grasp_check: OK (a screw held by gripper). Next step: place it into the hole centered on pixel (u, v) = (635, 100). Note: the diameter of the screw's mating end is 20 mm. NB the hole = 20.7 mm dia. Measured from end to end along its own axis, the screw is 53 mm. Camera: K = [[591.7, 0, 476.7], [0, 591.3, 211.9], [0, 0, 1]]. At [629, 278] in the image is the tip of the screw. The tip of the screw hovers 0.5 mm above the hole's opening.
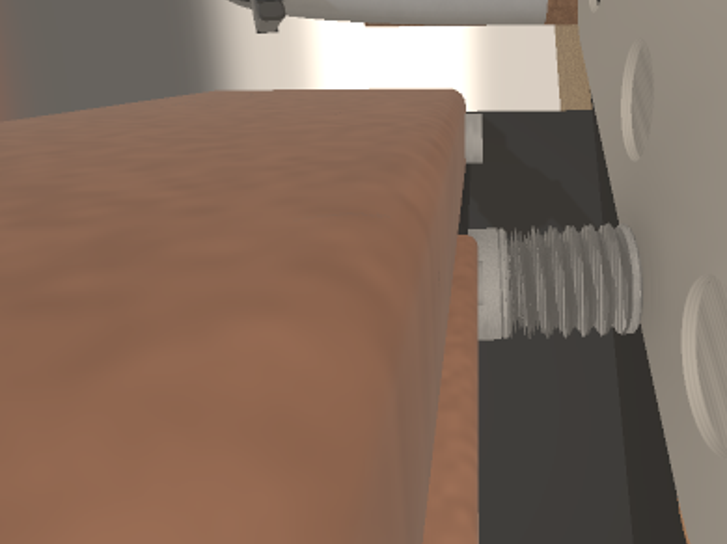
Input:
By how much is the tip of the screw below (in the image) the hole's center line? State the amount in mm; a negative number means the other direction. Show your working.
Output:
Tip at [629, 278], hole at [635, 100]
Gap along the axis ≈ 0.5 mm
Pushed straight in, it lands at [632, 278]
Its miss has a component of 177.4 px toward the bottom of the picture
Scale that way ≈ 5.78 px/mm
Offset = 177.4 / 5.78 = 30.7 mm
Answer: 30.7
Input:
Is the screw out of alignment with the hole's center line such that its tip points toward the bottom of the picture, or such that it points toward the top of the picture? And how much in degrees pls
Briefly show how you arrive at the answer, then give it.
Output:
Tip at [629, 278]
20 mm back along its center line: [515, 282]
If it were straight, that would be at [515, 279]
The difference has a component of 3.6 px toward the bottom of the picture
At about 5.65 px/mm, that's 3.6 / 5.65 = 0.6 mm
Its rear end leans asin(0.6 / 20) = 2° that way, so its tip points toward the top of the picture
Answer: 2 deg up
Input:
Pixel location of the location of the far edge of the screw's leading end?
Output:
[618, 271]
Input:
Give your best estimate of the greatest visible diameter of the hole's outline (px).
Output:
123
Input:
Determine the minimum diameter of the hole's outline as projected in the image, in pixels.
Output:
32
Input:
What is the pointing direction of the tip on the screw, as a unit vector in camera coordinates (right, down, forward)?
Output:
[1.00, -0.04, -0.02]
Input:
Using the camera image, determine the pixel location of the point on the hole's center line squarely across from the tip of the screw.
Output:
[632, 100]
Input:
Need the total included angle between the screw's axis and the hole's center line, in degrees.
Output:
2
